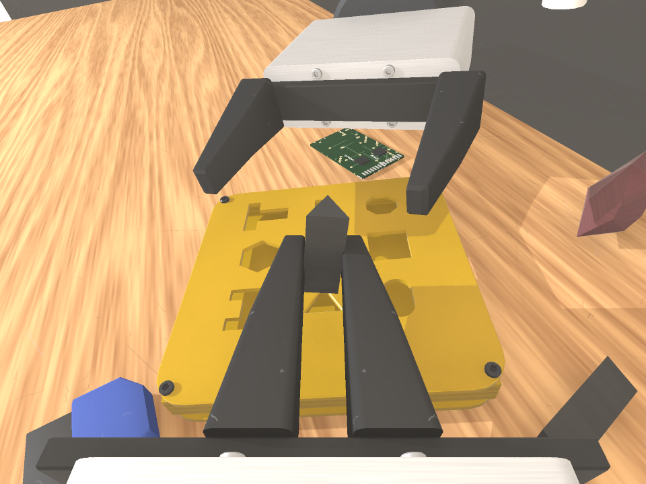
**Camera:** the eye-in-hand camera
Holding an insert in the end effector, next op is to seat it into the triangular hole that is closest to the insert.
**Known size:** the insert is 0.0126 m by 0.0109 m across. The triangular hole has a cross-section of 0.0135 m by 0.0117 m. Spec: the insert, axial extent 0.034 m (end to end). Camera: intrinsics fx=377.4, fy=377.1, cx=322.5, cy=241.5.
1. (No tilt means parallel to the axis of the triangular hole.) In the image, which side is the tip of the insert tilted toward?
Left
